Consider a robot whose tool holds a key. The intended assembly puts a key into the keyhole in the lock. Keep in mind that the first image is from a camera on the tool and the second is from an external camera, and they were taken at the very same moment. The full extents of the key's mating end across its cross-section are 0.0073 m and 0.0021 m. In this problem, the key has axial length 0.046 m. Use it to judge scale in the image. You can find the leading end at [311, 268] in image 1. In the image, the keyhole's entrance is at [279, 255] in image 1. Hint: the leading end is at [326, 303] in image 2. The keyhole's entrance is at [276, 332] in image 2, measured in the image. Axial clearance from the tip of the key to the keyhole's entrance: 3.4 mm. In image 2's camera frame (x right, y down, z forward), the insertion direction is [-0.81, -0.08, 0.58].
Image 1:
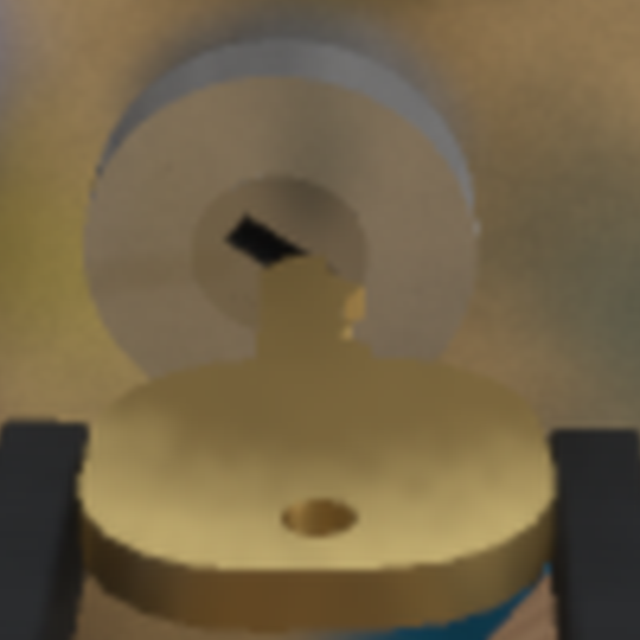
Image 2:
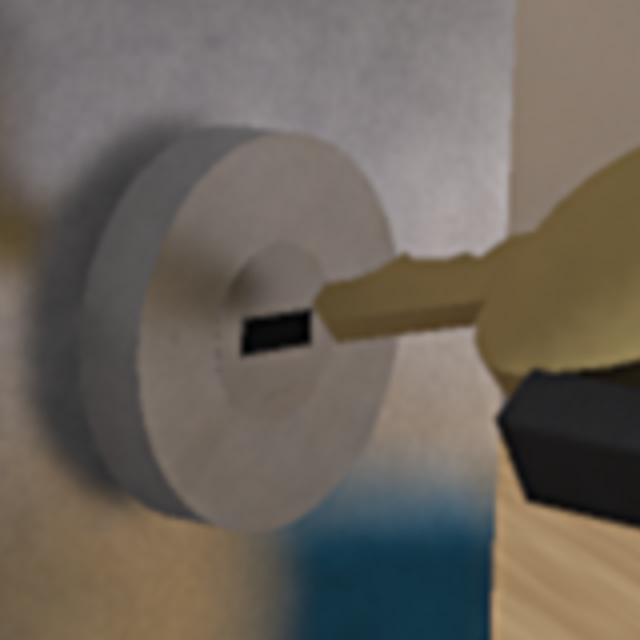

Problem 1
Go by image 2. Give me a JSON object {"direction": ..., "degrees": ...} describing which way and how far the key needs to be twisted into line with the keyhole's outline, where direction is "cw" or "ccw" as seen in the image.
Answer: {"direction": "cw", "degrees": 36}
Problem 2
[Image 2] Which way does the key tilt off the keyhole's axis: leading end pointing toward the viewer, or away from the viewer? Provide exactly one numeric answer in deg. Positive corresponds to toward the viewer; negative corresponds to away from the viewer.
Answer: -8
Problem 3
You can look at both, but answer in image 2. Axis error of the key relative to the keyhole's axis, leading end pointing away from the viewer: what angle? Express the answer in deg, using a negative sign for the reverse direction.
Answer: 8
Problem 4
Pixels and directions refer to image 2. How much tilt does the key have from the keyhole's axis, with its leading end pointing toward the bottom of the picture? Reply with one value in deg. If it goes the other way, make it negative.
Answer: 11
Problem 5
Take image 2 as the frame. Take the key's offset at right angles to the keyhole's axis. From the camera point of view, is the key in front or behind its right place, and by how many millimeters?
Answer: Behind, 0.9 mm
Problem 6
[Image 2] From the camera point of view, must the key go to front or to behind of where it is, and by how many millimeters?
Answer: To front, 0.9 mm
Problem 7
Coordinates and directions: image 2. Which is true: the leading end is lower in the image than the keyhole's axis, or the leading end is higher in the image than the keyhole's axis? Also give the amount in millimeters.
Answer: higher, 2.6 mm
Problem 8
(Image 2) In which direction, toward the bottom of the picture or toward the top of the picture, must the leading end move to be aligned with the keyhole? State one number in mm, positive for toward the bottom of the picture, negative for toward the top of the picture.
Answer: 2.6
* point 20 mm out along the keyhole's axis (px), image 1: [263, 433]
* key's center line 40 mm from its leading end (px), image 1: [318, 543]
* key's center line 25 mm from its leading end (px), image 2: [582, 268]
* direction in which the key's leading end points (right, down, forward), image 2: [-0.74, 0.14, 0.66]
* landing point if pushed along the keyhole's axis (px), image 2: [290, 297]
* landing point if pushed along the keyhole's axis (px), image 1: [313, 242]
